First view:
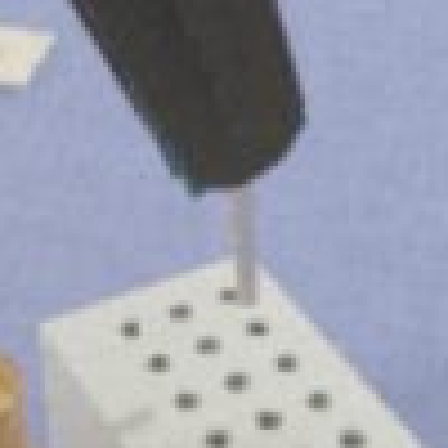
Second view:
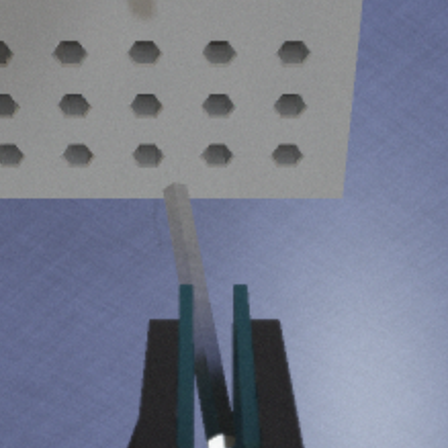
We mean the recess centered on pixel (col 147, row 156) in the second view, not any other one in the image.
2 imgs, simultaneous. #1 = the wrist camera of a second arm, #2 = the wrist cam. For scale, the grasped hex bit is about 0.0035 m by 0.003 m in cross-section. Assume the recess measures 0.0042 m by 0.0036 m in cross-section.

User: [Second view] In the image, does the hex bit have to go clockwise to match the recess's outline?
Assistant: No.
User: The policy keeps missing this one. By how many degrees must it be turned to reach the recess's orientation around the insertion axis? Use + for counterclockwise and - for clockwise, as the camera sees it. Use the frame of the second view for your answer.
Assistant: 23°
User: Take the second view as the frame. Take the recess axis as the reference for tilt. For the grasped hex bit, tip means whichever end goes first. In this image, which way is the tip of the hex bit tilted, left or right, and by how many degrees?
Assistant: Left, 9 degrees
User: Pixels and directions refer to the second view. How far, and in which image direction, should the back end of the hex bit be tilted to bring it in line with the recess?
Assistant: 9° to the left
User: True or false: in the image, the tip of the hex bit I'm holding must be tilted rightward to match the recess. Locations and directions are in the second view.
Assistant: True
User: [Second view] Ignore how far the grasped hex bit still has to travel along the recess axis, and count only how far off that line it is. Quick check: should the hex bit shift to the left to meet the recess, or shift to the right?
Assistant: It should shift to the left.
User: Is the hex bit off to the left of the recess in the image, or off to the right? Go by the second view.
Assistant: It's off to the right.
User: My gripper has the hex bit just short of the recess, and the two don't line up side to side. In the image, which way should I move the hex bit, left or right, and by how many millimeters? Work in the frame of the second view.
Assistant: Left, 3.7 mm
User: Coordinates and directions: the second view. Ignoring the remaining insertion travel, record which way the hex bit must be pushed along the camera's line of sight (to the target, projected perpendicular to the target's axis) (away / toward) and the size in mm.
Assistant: Away, 4.7 mm
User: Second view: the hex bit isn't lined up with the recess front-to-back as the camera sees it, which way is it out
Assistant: forward, toward the camera
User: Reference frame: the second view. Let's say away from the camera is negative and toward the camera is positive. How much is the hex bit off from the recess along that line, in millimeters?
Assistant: +4.7 mm
